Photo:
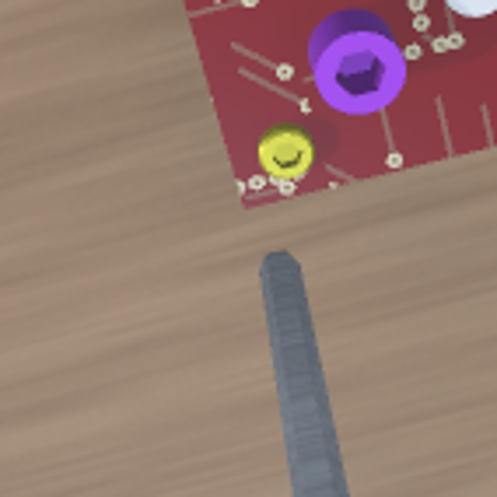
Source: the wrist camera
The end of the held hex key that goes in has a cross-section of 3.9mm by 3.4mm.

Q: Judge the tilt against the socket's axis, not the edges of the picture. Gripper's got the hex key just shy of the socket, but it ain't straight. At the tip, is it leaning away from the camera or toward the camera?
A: Away
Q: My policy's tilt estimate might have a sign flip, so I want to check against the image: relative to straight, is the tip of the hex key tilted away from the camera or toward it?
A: The tip is tilted away from the camera.
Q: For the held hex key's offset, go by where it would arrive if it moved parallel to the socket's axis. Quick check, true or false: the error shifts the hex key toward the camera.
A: False
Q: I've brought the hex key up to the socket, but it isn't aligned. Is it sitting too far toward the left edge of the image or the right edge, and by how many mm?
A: The left edge, 11.8 mm
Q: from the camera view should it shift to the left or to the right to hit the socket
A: to the right
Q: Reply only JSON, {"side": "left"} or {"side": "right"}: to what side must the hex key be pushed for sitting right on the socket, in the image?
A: {"side": "right"}
